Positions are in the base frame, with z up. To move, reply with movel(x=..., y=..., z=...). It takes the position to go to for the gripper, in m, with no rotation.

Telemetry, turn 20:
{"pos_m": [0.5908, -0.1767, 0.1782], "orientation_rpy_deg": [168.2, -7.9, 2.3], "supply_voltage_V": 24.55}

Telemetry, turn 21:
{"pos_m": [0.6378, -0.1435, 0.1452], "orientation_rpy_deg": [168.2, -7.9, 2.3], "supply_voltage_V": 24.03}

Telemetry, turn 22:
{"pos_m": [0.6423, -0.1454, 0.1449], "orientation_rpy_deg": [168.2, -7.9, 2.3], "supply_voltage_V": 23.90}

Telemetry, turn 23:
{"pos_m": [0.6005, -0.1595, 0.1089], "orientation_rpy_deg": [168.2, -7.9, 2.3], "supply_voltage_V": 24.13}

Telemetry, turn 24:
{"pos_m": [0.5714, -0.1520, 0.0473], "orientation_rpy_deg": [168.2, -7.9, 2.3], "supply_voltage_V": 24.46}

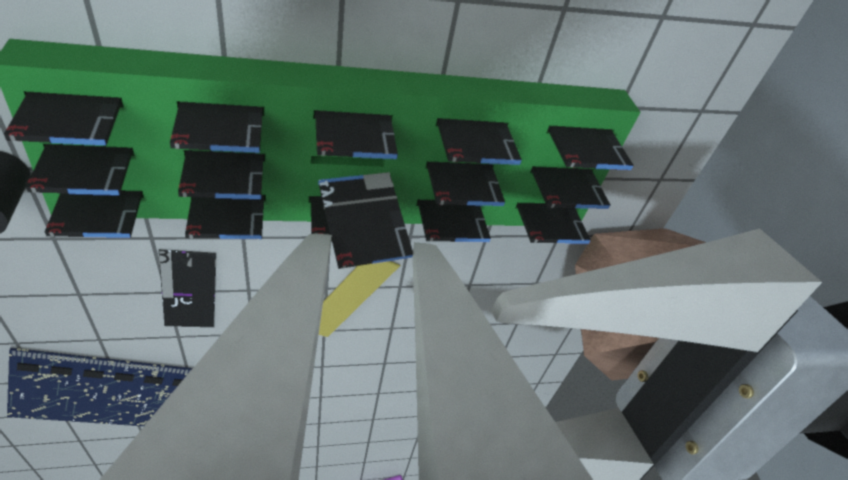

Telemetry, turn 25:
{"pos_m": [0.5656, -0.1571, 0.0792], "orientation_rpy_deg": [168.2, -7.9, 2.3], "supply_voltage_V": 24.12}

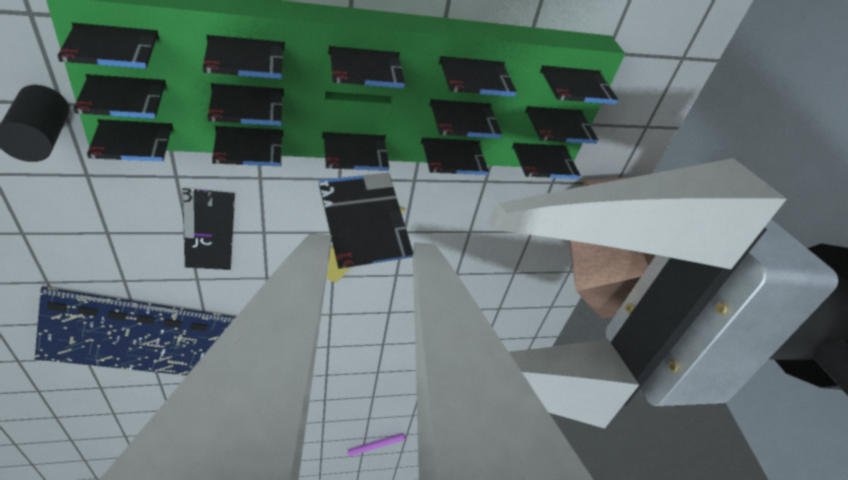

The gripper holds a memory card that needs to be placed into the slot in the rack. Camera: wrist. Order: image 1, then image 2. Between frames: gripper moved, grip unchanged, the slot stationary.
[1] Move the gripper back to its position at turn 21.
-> movel(x=0.6378, y=-0.1435, z=0.1452)
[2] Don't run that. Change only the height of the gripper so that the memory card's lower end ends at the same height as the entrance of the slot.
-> movel(x=0.5656, y=-0.1571, z=0.0387)
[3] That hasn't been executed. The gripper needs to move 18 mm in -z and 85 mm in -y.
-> movel(x=0.5656, y=-0.2421, z=0.0612)
